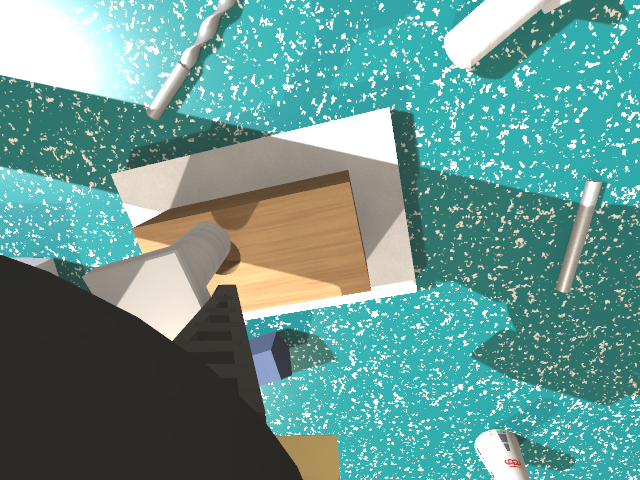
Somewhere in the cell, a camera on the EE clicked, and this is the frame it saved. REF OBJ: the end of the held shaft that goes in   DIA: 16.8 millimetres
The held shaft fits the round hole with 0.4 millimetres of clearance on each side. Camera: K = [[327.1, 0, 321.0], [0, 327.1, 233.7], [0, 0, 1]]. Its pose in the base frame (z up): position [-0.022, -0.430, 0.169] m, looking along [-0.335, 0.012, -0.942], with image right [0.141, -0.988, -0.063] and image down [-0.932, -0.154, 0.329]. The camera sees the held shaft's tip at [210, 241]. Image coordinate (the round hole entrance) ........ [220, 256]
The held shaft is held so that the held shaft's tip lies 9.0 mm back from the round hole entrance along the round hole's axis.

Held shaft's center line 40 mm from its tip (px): [164, 293]
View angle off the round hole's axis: 30.9°
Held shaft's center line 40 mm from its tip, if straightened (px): [154, 292]
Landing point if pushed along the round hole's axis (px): [218, 233]

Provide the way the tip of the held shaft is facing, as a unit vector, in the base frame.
[0.00, 0.07, -1.00]

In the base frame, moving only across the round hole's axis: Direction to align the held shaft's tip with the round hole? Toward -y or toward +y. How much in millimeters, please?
-y, 1.2 mm

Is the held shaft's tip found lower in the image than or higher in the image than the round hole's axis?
Higher

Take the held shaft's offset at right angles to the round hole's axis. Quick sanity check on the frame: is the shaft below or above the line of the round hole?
Above

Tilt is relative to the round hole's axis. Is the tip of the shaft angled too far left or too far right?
Too far left

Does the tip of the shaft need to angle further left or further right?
Further right

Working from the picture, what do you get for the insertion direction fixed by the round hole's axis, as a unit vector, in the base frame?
[0.00, 0.00, -1.00]

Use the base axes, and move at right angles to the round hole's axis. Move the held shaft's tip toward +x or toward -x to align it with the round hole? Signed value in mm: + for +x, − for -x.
-10.1
